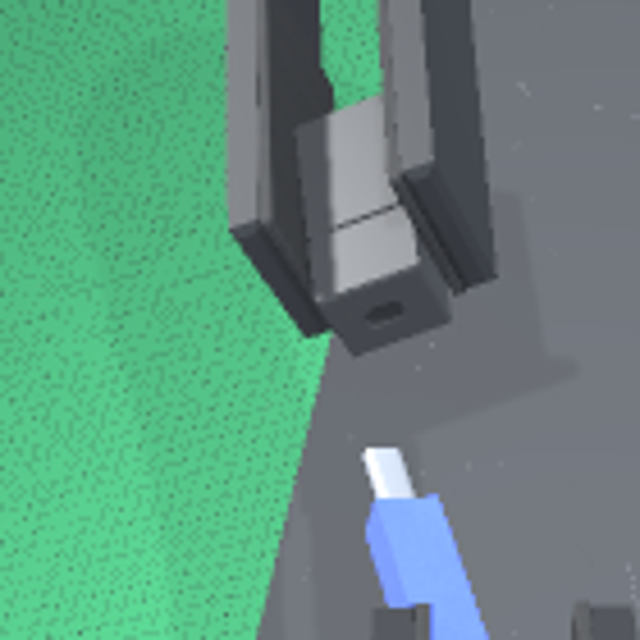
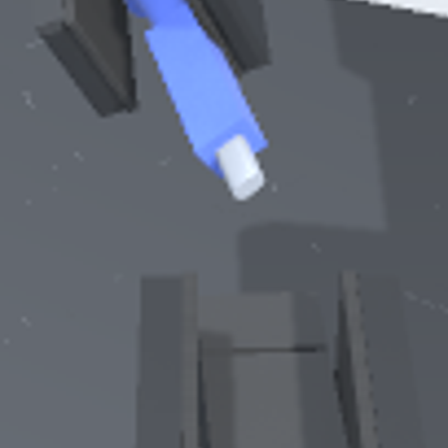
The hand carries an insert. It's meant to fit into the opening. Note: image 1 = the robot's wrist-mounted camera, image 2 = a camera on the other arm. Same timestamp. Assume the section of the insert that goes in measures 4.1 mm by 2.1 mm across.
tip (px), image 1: [381, 454]
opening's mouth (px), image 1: [385, 314]
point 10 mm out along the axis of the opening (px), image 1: [394, 381]
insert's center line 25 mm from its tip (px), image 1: [441, 636]
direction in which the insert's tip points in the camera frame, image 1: [-0.26, -0.81, 0.52]
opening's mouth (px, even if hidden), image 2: [254, 332]
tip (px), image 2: [249, 186]
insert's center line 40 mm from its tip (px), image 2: [176, 27]
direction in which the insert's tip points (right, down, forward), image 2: [0.21, 0.59, -0.78]
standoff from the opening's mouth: 22.4 mm
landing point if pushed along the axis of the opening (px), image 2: [267, 302]
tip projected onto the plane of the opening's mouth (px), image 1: [361, 297]
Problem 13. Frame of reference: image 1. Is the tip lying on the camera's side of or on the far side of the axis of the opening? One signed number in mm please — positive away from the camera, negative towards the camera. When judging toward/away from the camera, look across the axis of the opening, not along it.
-3.2
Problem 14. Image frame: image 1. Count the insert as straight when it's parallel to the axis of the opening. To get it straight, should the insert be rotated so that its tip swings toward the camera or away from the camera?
Toward the camera
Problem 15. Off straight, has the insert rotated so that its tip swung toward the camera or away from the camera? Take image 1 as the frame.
Away from the camera
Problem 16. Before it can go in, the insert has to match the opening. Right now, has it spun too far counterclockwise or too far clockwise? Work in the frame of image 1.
clockwise
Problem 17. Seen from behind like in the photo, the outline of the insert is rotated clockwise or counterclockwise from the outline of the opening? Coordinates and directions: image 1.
clockwise
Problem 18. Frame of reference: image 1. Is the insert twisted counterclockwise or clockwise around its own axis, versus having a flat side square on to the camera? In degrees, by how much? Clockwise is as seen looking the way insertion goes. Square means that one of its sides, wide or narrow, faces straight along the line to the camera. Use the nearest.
Hard to tell from this view: probably between 57° clockwise and 14° clockwise. A closer look or another angle would help.
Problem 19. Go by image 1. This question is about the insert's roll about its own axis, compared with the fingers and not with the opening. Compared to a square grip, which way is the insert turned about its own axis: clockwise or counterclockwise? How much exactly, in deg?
Unclear from this view: probably between 29° clockwise and 5° counterclockwise. I'd look again from closer, or from another side.
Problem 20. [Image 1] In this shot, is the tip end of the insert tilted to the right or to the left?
It's tilted to the left.
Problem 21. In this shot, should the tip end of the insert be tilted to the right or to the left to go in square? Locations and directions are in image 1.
It should be tilted to the right.
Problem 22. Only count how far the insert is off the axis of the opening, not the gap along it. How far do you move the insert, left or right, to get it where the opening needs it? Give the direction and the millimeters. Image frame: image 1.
2.4 mm right
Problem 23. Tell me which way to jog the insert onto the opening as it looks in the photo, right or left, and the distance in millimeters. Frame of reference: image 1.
Right, 2.4 millimeters
